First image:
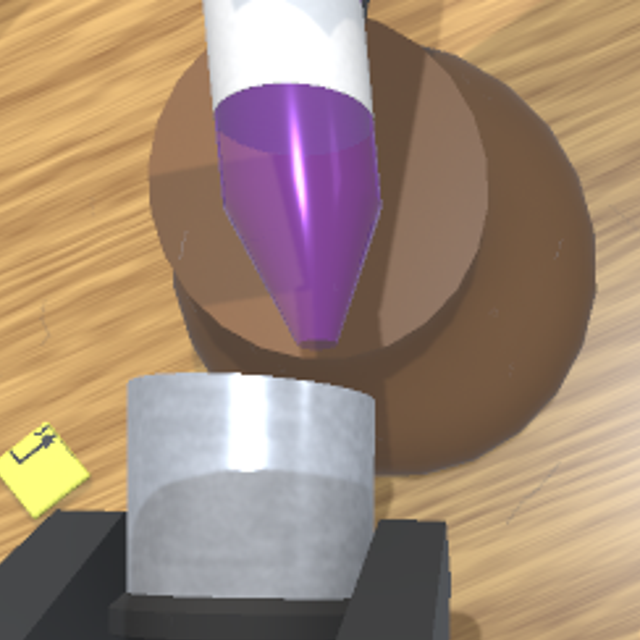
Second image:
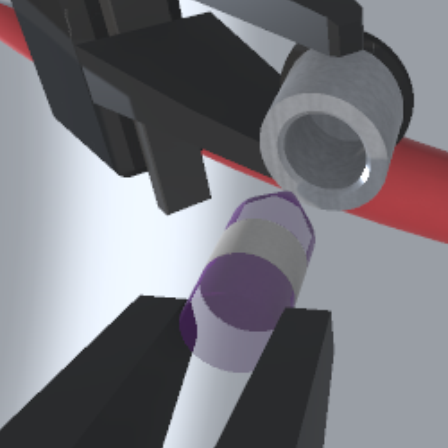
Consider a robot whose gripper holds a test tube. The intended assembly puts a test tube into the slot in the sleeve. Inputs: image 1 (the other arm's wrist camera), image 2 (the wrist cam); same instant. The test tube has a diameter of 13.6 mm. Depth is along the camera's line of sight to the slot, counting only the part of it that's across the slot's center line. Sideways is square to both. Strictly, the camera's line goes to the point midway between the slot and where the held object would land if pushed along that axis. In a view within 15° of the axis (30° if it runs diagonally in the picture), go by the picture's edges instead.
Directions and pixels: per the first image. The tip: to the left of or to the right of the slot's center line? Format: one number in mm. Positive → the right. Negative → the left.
5
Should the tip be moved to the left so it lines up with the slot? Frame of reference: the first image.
yes
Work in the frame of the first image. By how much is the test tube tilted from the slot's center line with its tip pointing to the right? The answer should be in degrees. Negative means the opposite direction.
6
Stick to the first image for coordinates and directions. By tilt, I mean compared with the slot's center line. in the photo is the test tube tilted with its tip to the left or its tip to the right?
right
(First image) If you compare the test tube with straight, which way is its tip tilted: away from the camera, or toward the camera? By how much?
Toward the camera, 5 degrees
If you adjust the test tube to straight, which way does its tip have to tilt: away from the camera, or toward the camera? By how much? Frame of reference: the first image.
Away from the camera, 5 degrees
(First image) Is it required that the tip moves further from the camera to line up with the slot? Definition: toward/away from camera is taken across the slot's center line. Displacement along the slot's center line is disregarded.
yes
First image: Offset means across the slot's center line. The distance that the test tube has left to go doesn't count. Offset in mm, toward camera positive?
8 mm
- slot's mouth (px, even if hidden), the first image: (255, 394)
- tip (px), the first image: (316, 344)
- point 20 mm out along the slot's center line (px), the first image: (257, 179)
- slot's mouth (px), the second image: (324, 155)
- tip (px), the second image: (287, 199)
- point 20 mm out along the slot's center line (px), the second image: (297, 223)
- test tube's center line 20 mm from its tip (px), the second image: (262, 258)
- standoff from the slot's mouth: 4 mm
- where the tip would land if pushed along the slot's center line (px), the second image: (292, 188)
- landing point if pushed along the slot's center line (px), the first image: (316, 385)
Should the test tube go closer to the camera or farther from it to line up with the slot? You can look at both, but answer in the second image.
Closer
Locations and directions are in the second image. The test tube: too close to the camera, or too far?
Too far
